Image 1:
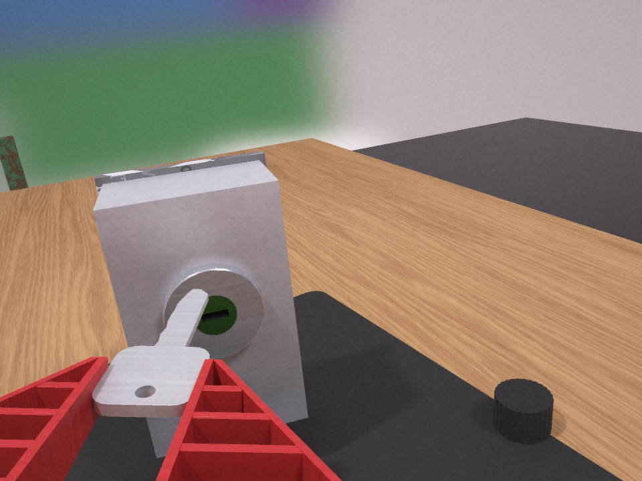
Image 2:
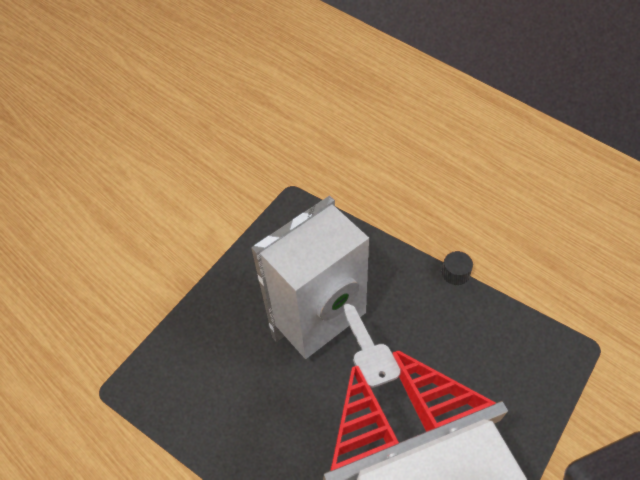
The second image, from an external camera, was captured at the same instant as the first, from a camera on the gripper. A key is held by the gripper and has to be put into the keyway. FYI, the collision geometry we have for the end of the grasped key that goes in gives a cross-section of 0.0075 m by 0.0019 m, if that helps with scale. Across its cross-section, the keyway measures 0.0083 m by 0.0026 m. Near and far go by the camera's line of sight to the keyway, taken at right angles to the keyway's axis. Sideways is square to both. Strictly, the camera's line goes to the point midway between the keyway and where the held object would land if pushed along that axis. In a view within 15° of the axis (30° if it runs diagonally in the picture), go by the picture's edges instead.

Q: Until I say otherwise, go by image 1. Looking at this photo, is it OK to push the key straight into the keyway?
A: Not yet. Tilt the key's rear end 17 deg right, pivoting on its leading end. Turn it 7 deg counterclockwise, as seen from its rear end. Move the key 3.7 mm right and 13.5 mm away from the camera. Then slide it straight in.
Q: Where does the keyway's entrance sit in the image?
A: [215, 315]
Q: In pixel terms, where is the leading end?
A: [197, 292]
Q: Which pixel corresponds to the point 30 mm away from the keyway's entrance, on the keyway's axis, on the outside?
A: [227, 367]
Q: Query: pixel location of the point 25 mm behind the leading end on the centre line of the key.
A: [174, 339]
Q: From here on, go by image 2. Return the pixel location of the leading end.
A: [345, 305]
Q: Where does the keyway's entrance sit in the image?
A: [340, 301]
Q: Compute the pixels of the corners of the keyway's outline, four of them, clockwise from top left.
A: [335, 304], [345, 296], [345, 298], [335, 306]
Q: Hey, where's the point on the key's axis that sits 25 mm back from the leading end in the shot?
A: [364, 341]
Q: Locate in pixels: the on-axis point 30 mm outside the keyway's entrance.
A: [374, 336]
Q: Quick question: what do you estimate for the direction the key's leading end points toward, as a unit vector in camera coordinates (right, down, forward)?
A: [-0.39, -0.75, 0.53]
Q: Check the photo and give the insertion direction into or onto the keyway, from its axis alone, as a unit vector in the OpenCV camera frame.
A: [-0.63, -0.62, 0.46]
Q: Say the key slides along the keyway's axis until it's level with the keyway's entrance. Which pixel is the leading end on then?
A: [334, 294]
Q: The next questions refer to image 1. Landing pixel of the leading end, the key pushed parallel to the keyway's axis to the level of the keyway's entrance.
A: [194, 278]
